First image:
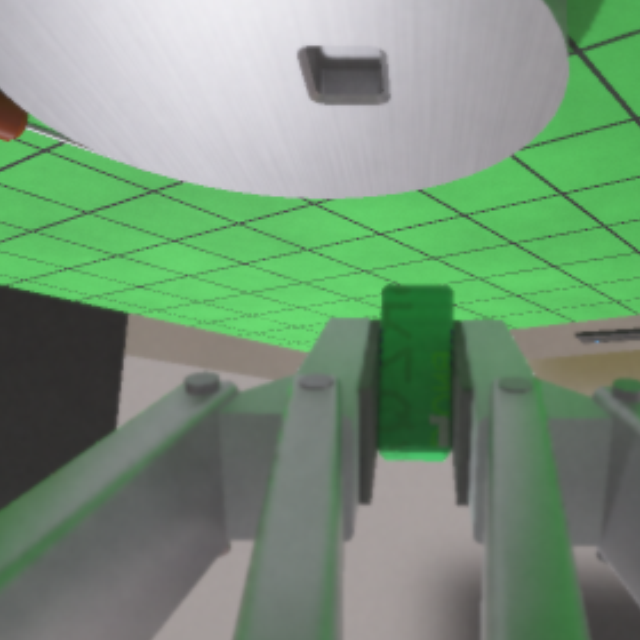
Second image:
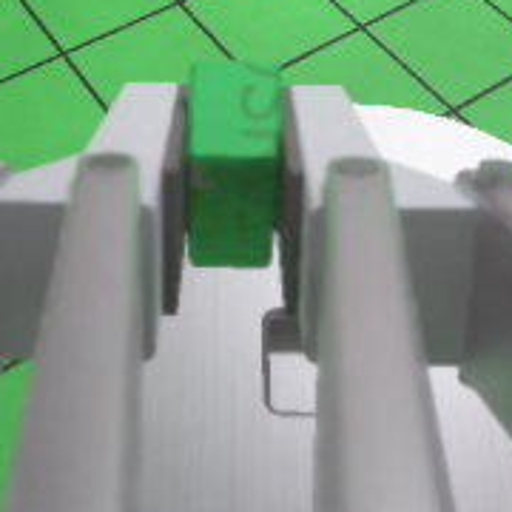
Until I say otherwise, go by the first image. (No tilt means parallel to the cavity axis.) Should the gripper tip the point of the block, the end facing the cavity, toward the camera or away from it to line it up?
Toward the camera

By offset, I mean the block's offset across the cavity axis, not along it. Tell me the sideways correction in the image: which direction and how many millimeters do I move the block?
Left, 14.5 mm

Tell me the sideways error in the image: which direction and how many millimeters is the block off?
Right, 14.5 mm

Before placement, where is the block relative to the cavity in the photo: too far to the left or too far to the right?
It's too far to the right.
